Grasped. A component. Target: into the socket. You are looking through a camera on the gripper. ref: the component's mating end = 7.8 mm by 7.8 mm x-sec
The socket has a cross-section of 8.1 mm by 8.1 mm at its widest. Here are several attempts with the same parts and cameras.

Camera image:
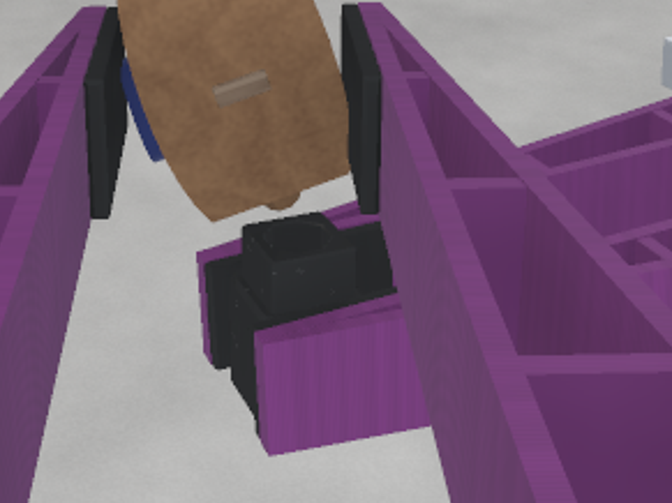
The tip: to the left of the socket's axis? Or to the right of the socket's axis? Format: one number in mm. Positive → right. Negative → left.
-2
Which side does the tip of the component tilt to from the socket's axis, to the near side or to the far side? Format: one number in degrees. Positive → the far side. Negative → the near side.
8
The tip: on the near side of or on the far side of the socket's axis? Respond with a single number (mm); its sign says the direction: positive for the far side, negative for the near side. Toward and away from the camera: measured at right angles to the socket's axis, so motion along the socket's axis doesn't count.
4
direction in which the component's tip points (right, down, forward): [0.30, 0.86, 0.42]

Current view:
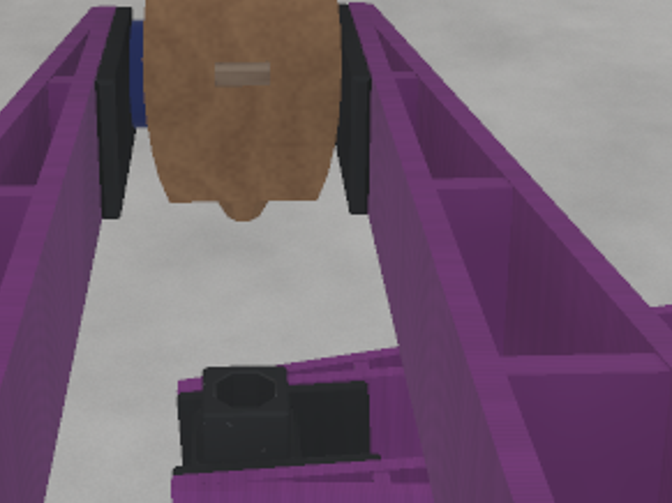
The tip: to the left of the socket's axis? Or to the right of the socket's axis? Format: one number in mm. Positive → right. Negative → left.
0
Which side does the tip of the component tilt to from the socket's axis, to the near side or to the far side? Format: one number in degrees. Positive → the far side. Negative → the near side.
0
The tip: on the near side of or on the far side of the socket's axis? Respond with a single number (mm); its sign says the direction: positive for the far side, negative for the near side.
0
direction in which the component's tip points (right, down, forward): [0.00, 0.95, 0.31]

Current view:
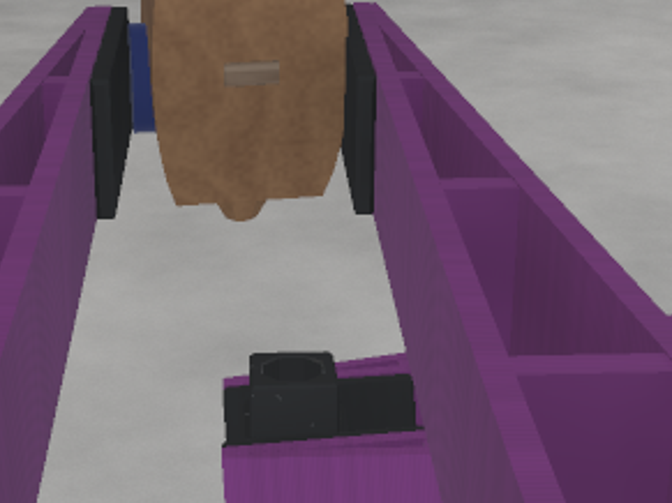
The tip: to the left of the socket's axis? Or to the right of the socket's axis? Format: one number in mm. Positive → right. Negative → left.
-7
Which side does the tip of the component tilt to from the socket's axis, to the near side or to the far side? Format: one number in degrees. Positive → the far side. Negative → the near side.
10
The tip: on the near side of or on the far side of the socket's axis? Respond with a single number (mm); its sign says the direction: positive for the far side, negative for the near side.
-6
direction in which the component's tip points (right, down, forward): [0.00, 0.95, 0.31]

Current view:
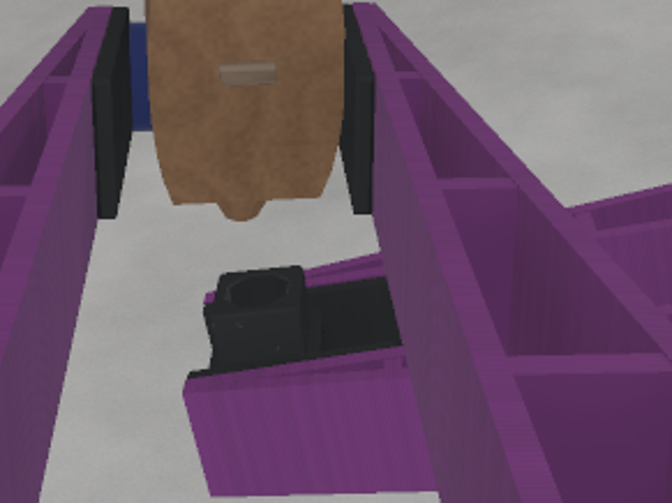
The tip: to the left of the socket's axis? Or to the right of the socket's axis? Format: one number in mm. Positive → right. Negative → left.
0
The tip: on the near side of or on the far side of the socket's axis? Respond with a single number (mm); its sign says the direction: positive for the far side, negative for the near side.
-1
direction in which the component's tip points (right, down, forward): [0.00, 0.95, 0.31]
